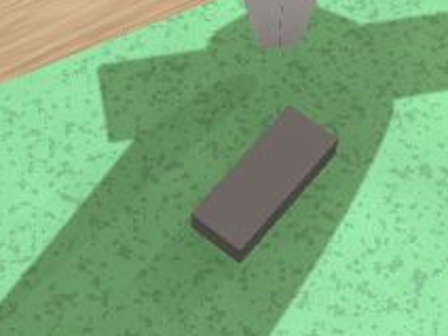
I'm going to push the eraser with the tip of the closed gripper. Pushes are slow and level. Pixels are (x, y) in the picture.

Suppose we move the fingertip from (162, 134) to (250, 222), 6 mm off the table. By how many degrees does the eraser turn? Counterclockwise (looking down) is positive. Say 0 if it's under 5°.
40
